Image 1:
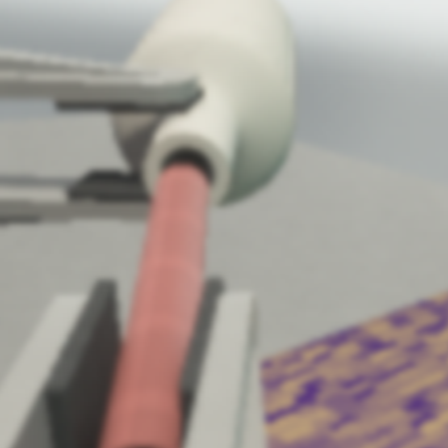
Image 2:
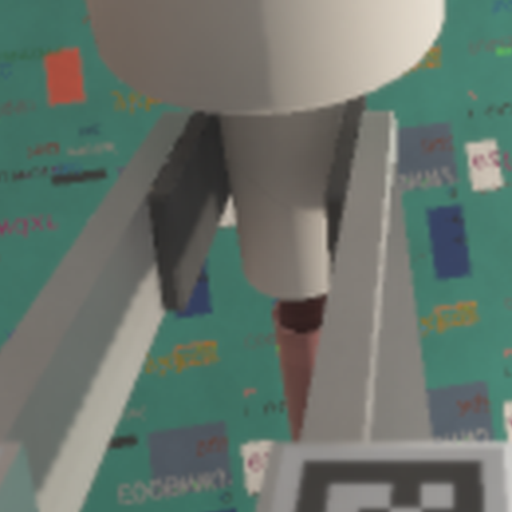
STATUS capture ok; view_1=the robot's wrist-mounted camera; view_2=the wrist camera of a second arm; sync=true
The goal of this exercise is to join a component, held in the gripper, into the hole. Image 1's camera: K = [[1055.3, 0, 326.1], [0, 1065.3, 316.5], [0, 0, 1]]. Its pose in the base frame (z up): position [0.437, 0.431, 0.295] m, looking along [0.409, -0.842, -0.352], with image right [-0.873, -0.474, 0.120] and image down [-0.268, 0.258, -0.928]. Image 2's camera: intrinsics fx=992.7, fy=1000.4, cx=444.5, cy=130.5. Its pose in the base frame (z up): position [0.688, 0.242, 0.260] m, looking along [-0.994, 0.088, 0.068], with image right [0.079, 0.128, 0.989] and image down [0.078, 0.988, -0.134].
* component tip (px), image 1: [182, 192]
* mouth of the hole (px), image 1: [187, 174]
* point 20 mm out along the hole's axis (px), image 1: [176, 209]
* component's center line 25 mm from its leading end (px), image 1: [175, 242]
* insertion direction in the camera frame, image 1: [-0.03, -0.42, 0.91]
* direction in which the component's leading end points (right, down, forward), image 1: [-0.08, -0.42, 0.90]
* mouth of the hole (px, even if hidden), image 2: [300, 258]
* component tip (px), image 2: [305, 310]
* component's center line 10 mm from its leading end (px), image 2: [310, 354]
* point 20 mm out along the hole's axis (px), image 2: [311, 356]
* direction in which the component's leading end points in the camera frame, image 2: [0.00, -0.79, -0.62]
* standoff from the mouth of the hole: 10.2 mm
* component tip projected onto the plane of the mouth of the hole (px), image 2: [299, 258]
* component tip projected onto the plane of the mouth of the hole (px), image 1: [187, 174]

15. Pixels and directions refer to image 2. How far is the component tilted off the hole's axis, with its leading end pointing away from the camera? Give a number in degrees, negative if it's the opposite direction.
-3

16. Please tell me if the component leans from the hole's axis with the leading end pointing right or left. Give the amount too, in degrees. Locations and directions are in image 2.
0 degrees
